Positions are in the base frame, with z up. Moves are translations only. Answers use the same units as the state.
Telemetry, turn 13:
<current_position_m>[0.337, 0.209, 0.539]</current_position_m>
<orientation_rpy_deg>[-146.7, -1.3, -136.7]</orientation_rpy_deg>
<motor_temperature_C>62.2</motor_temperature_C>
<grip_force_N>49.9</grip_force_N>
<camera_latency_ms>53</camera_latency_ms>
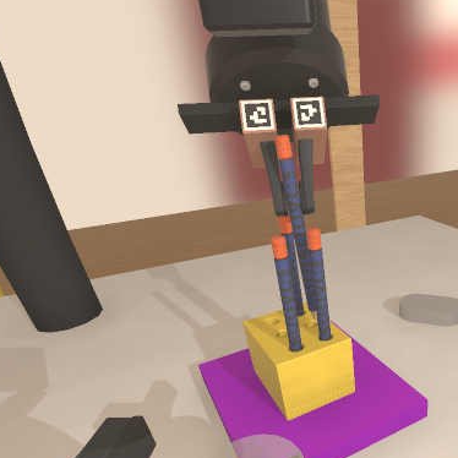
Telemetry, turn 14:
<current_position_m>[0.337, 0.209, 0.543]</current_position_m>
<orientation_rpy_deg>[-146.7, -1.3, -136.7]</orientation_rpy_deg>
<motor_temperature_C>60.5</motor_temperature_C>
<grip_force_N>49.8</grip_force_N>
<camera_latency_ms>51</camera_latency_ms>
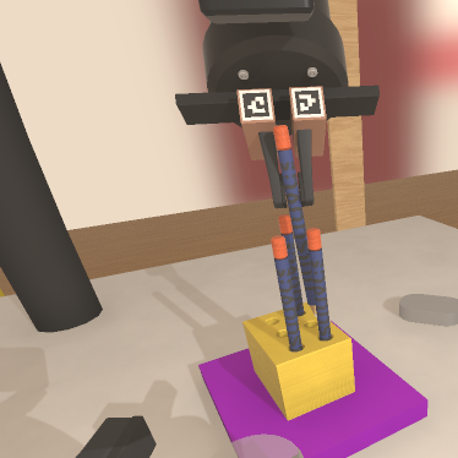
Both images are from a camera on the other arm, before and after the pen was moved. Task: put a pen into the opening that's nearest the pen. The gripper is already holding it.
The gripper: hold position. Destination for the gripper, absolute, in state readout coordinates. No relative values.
[0.337, 0.209, 0.543]
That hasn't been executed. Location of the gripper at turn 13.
[0.337, 0.209, 0.539]
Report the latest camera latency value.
51 ms
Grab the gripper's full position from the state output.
[0.337, 0.209, 0.543]
